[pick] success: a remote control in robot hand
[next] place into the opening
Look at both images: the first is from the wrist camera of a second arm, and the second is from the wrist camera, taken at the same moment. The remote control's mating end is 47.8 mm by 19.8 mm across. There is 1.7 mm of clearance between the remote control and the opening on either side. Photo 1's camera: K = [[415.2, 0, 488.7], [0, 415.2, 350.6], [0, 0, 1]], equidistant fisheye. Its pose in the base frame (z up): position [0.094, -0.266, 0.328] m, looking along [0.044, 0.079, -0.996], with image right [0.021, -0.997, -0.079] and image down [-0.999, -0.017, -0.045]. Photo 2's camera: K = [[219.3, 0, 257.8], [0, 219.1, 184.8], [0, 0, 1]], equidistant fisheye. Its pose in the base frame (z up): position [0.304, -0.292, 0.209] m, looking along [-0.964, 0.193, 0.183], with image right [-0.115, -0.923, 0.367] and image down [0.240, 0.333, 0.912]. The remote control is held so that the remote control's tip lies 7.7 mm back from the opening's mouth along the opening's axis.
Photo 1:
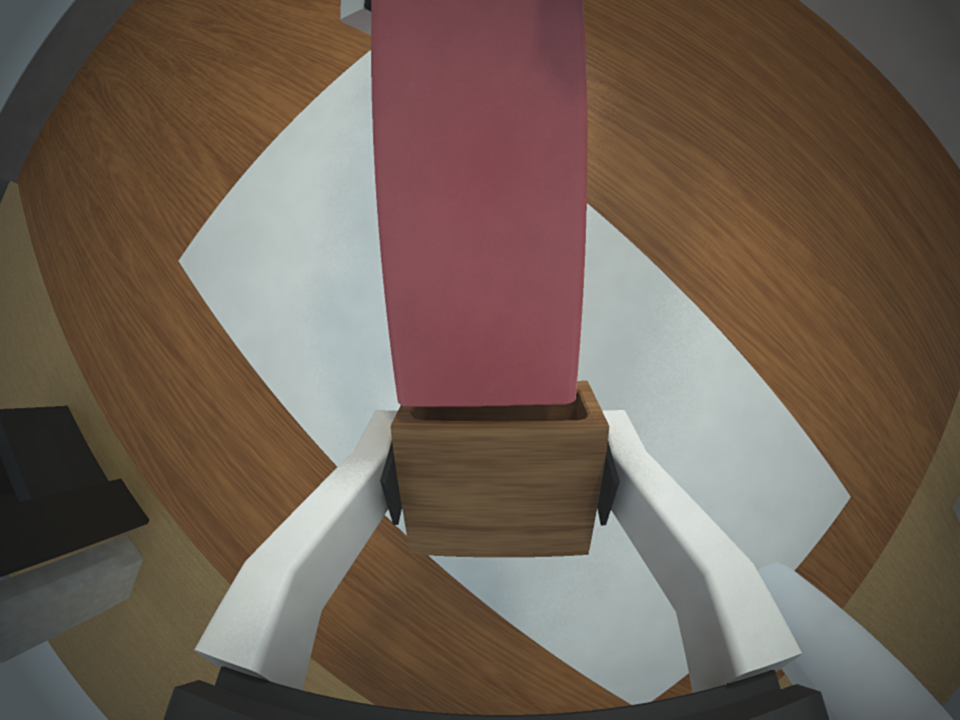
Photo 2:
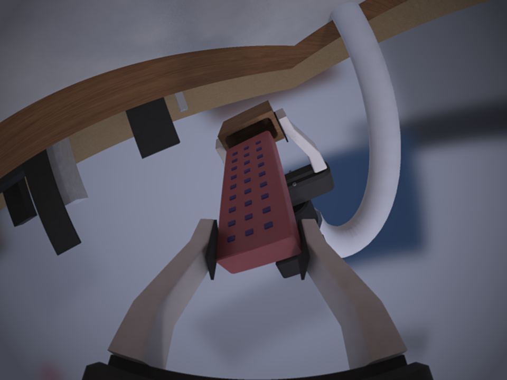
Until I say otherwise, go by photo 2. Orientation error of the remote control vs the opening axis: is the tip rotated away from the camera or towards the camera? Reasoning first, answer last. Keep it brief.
If it were straight, the remote control would be seen about 24° from end-on
It's seen about 29° from end-on
Its rear end leans 29 - 24 = 5° away from the camera, so its tip points towards the camera
Final answer: Towards

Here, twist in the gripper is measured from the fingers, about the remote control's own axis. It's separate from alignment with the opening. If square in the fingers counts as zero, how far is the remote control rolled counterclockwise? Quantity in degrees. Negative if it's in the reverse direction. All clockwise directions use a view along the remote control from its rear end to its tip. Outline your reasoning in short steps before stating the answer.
Across its tip, its midline runs from (231, 157) to (272, 137)
Square in the fingers, that would run from (227, 148) to (274, 147)
So it's rolled about 27° counterclockwise
Final answer: 27

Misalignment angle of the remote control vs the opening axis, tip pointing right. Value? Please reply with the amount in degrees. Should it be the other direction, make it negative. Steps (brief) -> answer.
Tip at (251, 147)
50 mm back along its center line: (253, 177)
If it were straight, that would be at (251, 173)
The difference has a component of 2.0 px right
At about 1.25 px/mm, that's 2.0 / 1.25 = 1.6 mm
Its rear end leans asin(1.6 / 50) = 2° that way, so its tip points left
Final answer: -2

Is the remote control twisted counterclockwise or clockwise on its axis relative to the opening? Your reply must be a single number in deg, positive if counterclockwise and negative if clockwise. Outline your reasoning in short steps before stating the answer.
Across its tip, its midline runs from (231, 157) to (272, 137)
Matched to the opening, that would run from (230, 157) to (272, 138)
So it's rolled about 1° counterclockwise
Final answer: 1

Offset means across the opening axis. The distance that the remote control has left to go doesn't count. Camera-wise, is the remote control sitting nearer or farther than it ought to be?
farther

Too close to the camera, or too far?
Too far.
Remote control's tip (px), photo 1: (486, 389)
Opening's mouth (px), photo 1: (500, 401)
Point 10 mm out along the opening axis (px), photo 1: (500, 371)
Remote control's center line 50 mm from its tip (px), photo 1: (482, 205)
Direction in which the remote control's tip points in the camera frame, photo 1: [0.02, 0.91, 0.41]
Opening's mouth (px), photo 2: (251, 137)
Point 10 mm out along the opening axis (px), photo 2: (251, 140)
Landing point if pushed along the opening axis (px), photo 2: (251, 144)
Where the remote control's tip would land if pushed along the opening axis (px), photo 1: (486, 413)

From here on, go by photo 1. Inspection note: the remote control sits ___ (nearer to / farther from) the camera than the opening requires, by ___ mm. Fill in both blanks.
Nearer to, 7.5 mm
